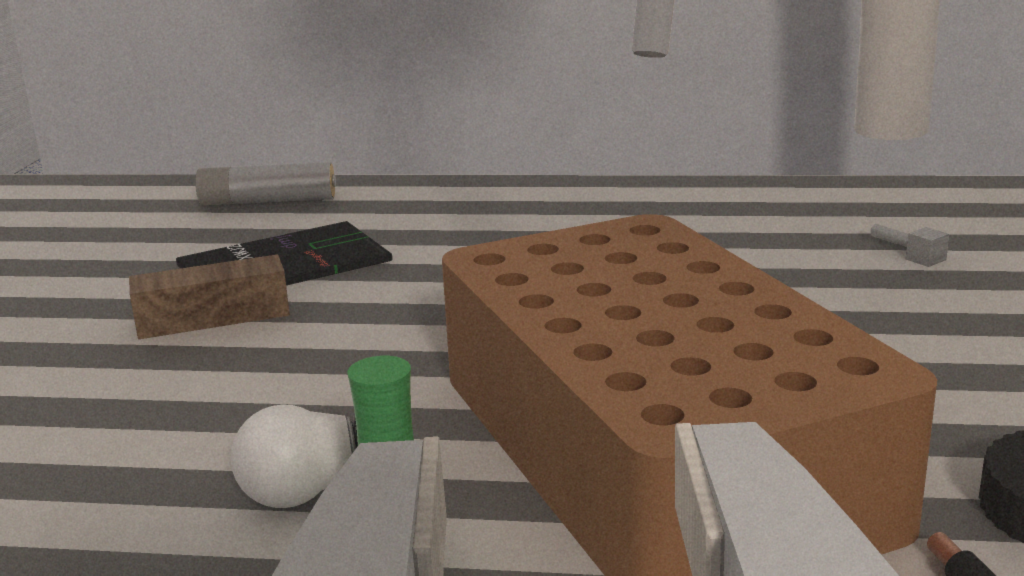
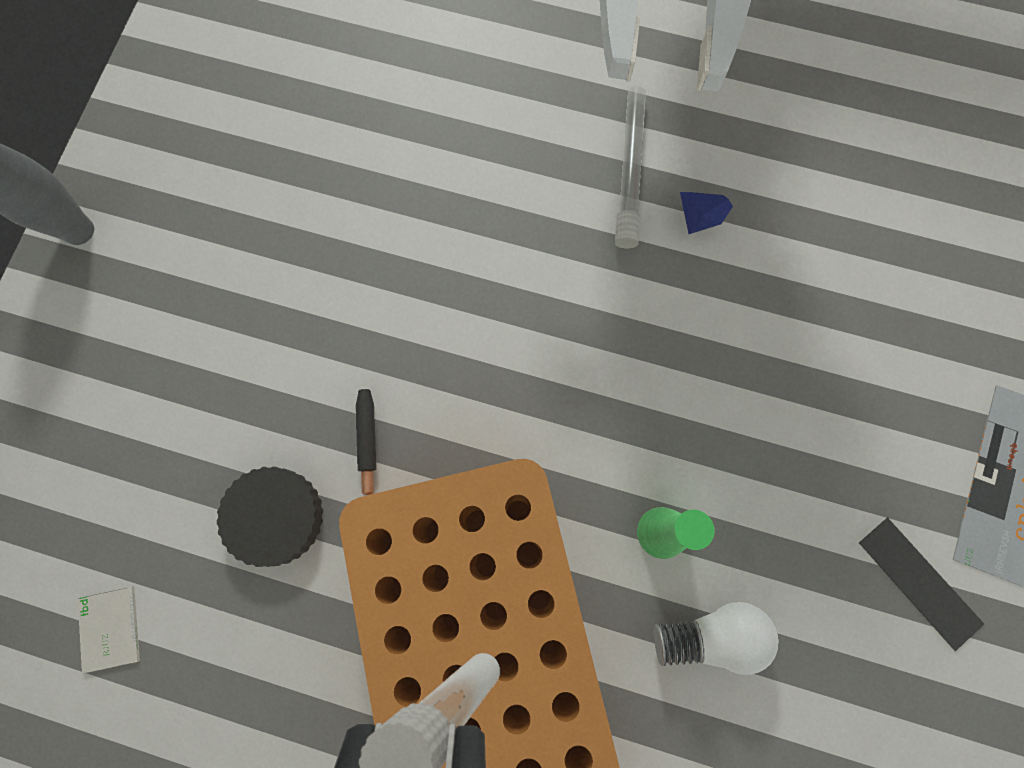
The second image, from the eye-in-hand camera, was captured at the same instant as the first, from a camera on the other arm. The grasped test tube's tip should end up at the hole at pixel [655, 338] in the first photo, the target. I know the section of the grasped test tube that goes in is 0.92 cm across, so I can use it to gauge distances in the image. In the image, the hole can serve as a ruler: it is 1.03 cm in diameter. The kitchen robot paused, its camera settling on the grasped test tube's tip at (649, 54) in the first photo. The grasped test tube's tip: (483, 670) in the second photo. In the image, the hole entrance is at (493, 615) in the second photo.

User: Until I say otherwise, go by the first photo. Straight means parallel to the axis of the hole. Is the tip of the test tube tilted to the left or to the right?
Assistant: The tip is tilted to the left.
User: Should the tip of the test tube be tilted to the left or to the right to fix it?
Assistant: The tip should be tilted to the right.
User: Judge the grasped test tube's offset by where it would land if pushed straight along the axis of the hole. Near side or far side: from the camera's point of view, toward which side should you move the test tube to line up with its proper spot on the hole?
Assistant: Near side
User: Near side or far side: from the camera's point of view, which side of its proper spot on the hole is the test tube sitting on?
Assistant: Far side
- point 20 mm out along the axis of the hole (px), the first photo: (656, 269)
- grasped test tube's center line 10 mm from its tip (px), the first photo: (654, 13)
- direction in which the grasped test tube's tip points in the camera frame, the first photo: [-0.06, 0.92, 0.39]
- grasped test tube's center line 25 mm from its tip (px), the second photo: (467, 688)
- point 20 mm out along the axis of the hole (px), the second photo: (491, 621)
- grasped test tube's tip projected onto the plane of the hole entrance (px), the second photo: (493, 635)
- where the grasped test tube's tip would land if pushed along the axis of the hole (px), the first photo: (647, 327)
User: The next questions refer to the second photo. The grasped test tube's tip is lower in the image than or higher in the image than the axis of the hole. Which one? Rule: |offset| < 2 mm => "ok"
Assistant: lower
